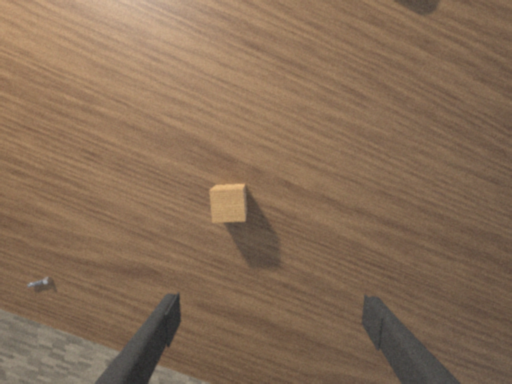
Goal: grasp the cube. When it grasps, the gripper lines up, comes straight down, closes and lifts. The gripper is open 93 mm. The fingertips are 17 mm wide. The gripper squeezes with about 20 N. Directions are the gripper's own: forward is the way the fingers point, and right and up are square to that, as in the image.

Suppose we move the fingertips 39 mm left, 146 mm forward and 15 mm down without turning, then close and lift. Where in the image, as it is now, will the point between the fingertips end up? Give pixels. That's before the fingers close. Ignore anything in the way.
(230, 233)

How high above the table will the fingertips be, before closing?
20 mm

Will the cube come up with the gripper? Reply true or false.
false

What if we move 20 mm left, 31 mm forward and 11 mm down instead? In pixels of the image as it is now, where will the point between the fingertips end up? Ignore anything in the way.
(238, 291)

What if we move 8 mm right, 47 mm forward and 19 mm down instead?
(279, 288)

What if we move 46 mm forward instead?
(268, 264)

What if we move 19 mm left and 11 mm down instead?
(234, 325)

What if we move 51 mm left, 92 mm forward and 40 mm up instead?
(208, 195)

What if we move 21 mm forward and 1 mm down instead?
(269, 286)

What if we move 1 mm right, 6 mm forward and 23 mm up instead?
(272, 259)

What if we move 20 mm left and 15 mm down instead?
(232, 333)
